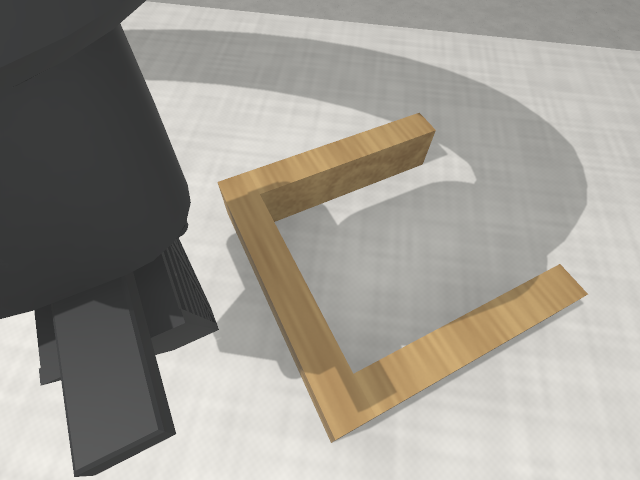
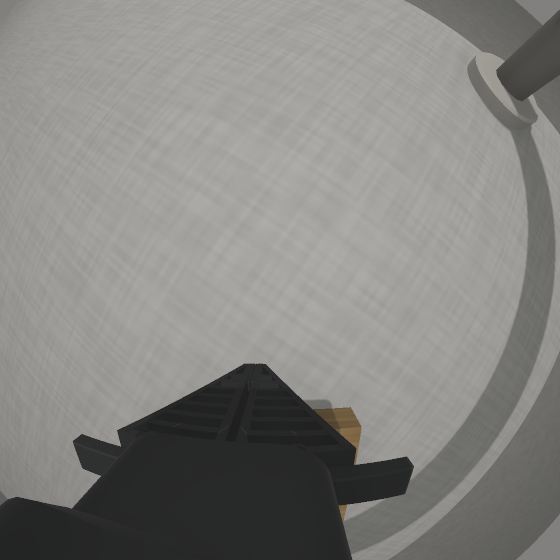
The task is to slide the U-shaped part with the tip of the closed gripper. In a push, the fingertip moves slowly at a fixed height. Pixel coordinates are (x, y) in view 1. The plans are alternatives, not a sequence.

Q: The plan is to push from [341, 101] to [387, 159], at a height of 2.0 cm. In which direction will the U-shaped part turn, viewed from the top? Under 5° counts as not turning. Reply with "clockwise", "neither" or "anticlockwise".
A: clockwise

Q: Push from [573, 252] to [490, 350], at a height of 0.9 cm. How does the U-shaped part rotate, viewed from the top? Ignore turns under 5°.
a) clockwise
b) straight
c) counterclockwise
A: a

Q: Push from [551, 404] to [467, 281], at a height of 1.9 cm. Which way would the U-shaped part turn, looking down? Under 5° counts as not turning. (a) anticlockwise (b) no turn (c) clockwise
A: a
